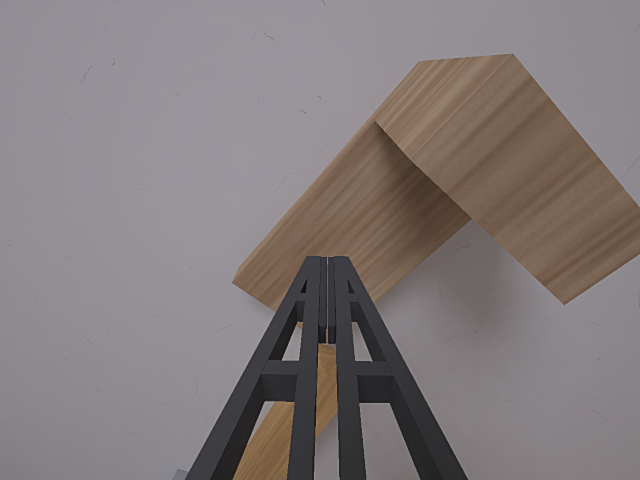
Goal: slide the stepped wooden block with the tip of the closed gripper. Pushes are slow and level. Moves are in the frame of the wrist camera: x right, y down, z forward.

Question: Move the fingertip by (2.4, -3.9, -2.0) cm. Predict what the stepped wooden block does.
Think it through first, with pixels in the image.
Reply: The push goes from (327, 264) to (430, 106).
In the image, it goes mostly up.
The center of mass is at (412, 201). Projected to the push's height, it's at (437, 241).
The push's line passes left of the center of mass.
Pushing up, left of the center of mass, turns it clockwise.
Answer: It slides, and turns clockwise by about 15° (seen from above).
